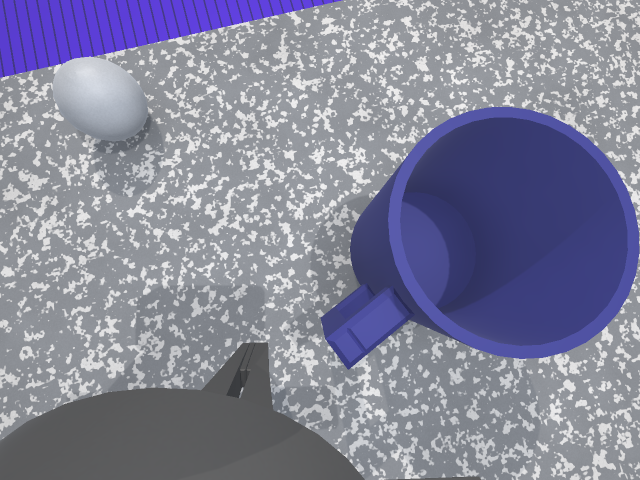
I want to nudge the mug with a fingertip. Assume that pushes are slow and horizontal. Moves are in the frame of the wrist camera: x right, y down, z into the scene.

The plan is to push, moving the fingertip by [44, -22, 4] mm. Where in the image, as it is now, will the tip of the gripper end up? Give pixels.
[351, 300]

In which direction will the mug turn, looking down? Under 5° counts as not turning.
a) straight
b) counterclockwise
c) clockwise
a
